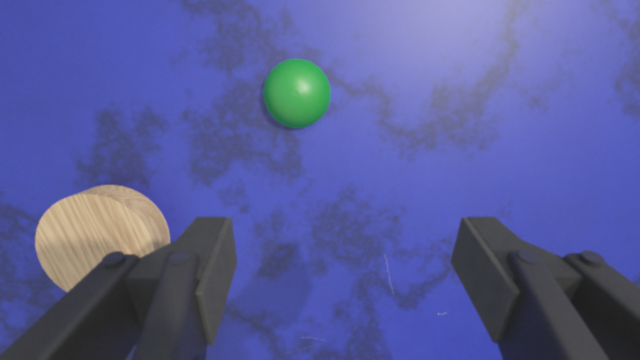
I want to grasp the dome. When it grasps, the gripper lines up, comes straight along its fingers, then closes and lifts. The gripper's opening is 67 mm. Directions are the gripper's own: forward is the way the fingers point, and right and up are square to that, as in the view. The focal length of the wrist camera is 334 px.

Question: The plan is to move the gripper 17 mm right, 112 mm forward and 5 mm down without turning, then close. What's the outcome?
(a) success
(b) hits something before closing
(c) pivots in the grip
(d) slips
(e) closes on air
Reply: b

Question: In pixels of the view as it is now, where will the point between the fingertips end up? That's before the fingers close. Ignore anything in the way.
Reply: (357, 130)
